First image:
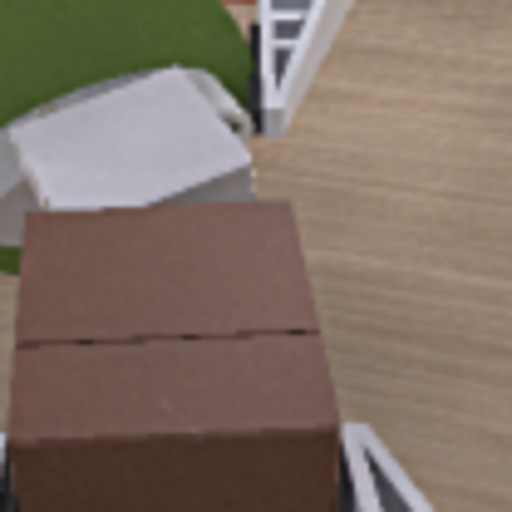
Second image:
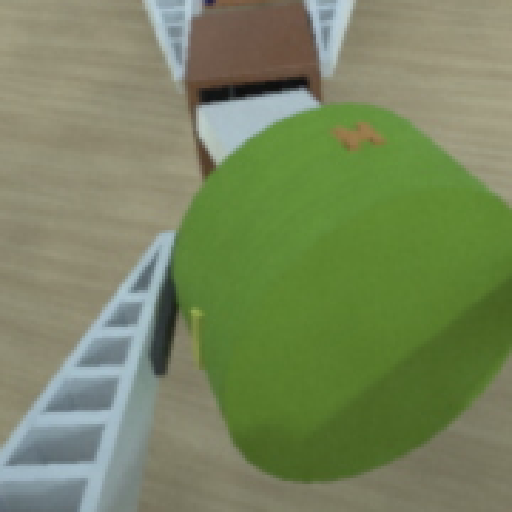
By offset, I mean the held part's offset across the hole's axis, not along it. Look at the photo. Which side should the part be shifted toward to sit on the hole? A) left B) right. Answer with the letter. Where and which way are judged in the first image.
A

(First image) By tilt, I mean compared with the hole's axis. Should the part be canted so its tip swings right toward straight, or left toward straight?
Left

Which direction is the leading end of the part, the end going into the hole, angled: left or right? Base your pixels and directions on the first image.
right
